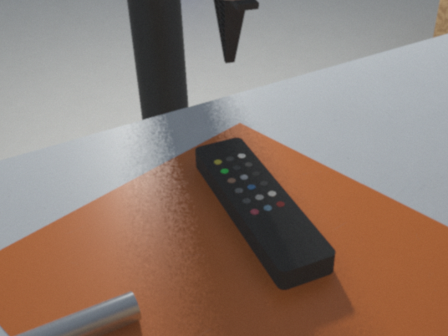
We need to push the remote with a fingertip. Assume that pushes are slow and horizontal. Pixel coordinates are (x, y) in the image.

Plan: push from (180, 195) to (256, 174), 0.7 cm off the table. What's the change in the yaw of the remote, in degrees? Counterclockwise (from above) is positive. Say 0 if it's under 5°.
-27
